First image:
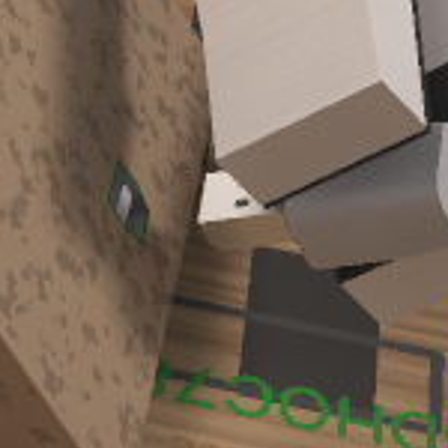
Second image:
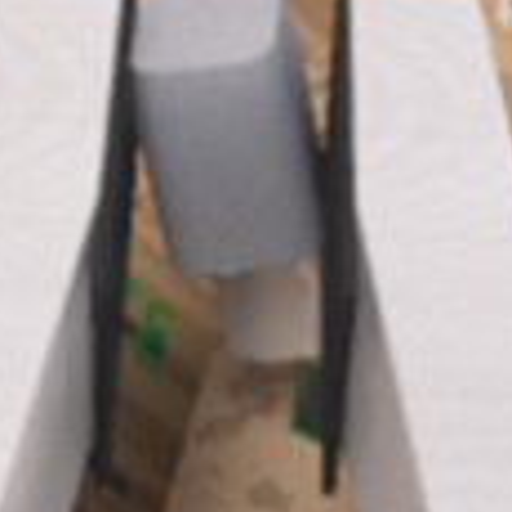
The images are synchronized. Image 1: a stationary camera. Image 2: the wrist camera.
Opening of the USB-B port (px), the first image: (129, 203)
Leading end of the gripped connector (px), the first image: (211, 216)
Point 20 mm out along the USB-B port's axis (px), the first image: (273, 156)
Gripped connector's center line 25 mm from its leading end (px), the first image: (406, 189)
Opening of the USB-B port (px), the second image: (345, 404)
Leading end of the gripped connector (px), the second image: (274, 327)
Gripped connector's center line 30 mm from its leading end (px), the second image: (207, 29)
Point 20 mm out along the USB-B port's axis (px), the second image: (336, 236)
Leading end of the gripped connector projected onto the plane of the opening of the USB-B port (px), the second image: (280, 396)
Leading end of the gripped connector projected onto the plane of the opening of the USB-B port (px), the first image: (151, 235)
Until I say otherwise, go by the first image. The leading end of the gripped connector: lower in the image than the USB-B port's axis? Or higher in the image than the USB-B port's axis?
Lower
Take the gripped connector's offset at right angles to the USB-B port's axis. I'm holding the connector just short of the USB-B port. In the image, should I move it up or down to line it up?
up
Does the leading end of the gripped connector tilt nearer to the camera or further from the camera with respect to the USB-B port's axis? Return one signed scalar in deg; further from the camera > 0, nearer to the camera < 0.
-1
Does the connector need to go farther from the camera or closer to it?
Closer to the camera, by 3.1 mm.
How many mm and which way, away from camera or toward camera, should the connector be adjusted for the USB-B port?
3.1 mm toward the camera.
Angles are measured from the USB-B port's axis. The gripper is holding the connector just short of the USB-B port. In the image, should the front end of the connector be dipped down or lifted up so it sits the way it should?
down
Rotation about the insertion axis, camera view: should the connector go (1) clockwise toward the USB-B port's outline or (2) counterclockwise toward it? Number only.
1
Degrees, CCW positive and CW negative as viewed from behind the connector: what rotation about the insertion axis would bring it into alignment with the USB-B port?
-11°
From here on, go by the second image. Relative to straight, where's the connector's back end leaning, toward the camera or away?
It's leaning away from the camera.
